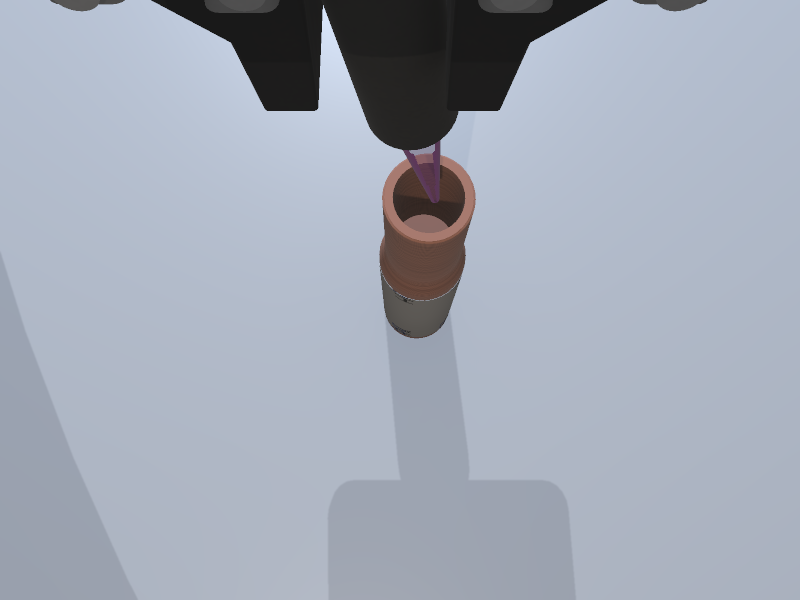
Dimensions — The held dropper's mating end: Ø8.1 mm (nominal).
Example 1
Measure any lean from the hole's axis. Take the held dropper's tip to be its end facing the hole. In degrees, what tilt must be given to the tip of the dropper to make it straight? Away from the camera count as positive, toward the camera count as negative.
+2.5°

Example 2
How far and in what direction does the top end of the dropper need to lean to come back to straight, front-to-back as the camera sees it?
2.5° toward the camera

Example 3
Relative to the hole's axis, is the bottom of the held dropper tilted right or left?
Right

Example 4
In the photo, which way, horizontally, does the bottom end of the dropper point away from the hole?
Right

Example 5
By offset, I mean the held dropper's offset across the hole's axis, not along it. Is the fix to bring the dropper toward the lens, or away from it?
Away from the lens, 2.5 mm.

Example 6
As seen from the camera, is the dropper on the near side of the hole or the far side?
near
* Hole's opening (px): (428, 197)
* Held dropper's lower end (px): (434, 198)
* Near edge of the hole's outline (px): (424, 232)
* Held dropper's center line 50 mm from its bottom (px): (402, 69)
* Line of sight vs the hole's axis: 16.1°
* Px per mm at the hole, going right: 5.3
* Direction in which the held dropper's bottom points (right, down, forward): [0.12, 0.22, 0.97]
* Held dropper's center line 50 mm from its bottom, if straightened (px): (449, 89)
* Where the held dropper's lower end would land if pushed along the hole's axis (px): (433, 211)
